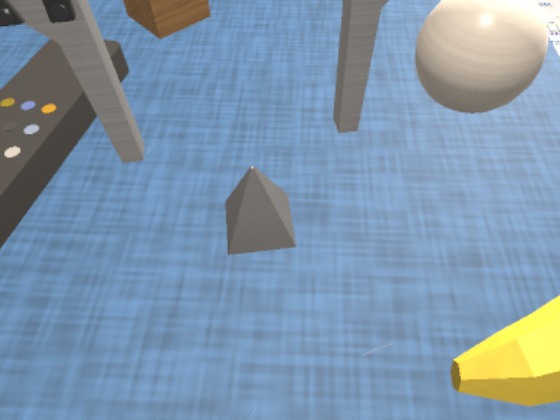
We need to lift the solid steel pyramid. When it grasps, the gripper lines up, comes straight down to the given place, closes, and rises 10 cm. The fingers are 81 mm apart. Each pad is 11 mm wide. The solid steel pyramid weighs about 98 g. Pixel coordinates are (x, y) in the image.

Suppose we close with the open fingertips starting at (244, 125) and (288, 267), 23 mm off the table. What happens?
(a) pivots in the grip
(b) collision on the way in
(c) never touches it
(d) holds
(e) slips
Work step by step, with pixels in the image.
Way in: clear.
The fingers overlap it by 16 mm from their tips.
Width at the pads: 13 mm
Once gripped, the pads press on it about 20° from head-on.
Weight: about 98 g
Center of mass: (257, 210), 3 mm horizontally from the middle of where it's gripped
The pads can hold that.
Answer: d
